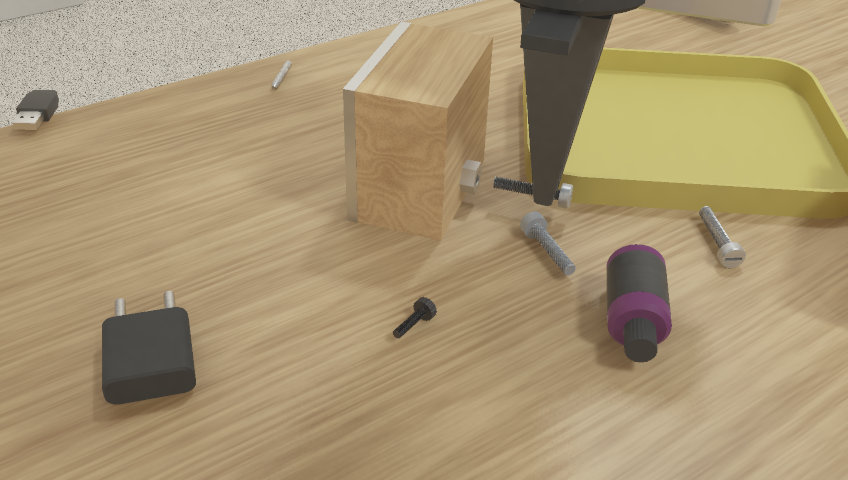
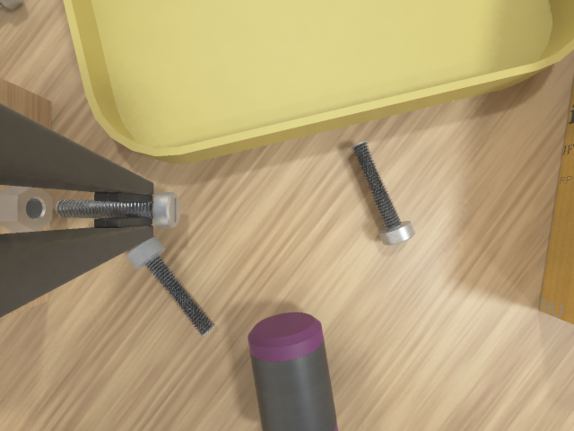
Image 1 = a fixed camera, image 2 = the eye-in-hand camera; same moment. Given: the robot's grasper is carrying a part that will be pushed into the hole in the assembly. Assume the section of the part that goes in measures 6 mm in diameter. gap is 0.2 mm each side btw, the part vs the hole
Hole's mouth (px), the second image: [36, 208]
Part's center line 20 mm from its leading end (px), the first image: [536, 190]
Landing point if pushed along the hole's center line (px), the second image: [36, 208]
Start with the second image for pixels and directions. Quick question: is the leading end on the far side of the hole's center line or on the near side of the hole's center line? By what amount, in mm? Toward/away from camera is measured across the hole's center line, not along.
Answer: 0.1 mm to the far side
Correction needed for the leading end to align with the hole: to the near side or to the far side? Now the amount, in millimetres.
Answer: 0.1 mm to the near side
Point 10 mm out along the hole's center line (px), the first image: [498, 182]
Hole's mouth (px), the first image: [477, 178]
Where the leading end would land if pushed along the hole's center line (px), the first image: [477, 178]
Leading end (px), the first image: [494, 181]
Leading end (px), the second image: [61, 208]
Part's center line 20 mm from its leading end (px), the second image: [124, 209]
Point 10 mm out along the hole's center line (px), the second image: [67, 208]
